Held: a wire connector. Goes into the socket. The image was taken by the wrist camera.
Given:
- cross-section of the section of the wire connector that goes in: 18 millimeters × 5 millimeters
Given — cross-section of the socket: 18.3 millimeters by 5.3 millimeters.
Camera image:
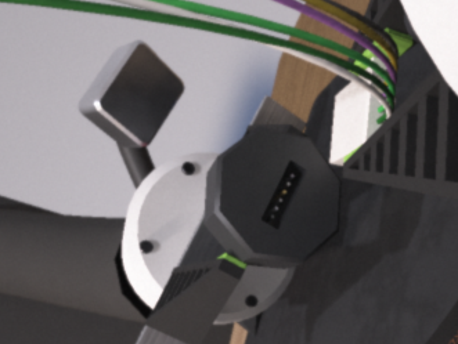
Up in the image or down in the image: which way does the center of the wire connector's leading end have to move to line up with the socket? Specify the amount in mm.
18.6 mm down

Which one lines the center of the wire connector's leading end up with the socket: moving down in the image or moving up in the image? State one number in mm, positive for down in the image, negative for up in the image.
18.6

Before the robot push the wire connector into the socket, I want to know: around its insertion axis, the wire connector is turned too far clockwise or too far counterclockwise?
Too far counterclockwise

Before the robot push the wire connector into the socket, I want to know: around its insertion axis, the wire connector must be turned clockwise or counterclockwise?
Clockwise

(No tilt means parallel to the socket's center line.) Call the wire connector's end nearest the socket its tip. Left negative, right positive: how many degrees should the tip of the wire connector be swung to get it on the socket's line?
-3°

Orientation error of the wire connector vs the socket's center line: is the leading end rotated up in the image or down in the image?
Up

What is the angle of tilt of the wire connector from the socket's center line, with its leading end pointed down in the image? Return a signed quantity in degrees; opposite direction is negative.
-6

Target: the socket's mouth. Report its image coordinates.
(284, 194)

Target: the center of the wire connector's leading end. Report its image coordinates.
(341, 131)

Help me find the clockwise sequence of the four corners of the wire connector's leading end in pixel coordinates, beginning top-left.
(335, 95), (352, 99), (346, 166), (329, 163)

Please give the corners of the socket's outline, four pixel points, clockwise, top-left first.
(290, 159), (307, 170), (278, 230), (260, 219)

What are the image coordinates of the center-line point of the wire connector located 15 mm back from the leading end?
(364, 115)

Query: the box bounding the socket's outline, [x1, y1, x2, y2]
[260, 159, 307, 230]

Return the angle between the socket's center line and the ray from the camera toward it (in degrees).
23

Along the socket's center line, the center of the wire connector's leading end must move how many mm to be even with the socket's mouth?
1.2 mm

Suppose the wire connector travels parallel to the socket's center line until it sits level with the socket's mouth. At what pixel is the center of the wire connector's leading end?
(339, 132)
